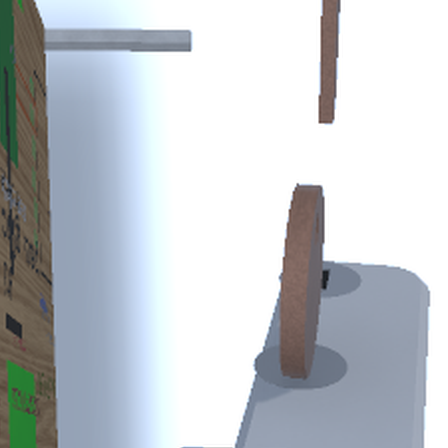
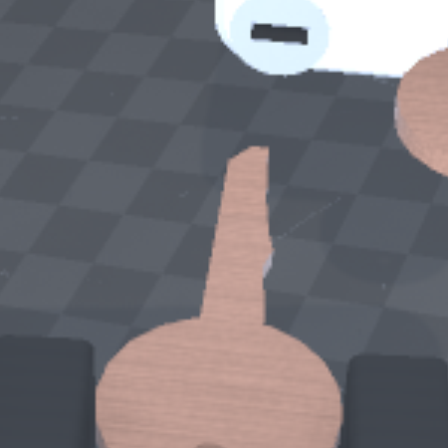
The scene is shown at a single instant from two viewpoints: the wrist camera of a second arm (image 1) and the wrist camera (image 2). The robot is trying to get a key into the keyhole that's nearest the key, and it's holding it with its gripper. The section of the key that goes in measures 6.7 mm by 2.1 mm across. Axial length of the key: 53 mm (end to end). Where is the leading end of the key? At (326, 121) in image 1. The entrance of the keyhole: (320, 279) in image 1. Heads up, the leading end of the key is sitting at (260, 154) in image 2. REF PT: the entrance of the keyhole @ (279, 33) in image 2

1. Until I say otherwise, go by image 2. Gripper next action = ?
It's lined up and straight, so guide it straight in.
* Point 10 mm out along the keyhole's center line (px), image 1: (322, 217)
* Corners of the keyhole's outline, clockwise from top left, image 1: (314, 268), (330, 270), (326, 289), (309, 288)
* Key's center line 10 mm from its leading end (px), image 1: (329, 48)
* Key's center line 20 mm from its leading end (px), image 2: (241, 270)
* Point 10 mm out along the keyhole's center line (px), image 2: (271, 80)
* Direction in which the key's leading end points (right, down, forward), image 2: [0.13, -0.70, 0.70]
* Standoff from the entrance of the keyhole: 24 mm
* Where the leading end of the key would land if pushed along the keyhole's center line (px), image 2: (279, 33)
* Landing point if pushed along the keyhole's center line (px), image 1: (319, 279)
